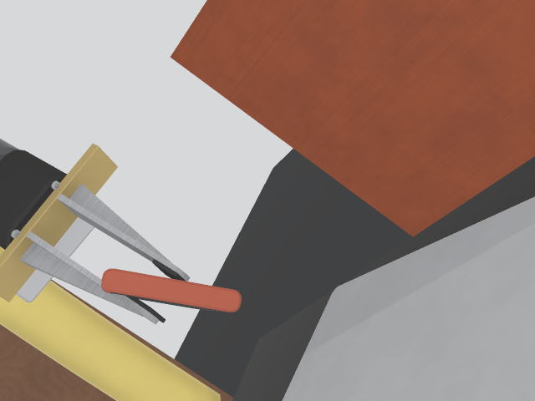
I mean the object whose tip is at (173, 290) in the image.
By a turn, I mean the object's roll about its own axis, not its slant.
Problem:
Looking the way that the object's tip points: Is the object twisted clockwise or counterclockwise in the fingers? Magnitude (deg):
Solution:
26° clockwise
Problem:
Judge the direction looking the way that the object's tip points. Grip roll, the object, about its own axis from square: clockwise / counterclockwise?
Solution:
clockwise
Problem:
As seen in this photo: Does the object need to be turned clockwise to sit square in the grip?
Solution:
yes
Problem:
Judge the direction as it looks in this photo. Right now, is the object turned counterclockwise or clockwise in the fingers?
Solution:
counterclockwise
